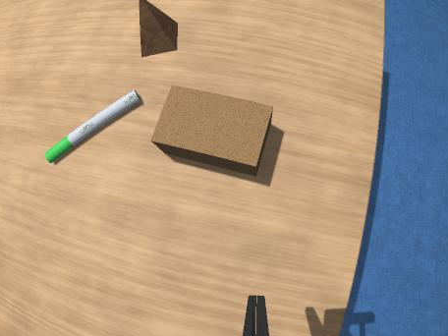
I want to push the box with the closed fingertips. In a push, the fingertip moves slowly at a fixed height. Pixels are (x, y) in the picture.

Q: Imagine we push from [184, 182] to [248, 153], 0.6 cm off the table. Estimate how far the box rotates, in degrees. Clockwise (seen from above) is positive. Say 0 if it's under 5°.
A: -20
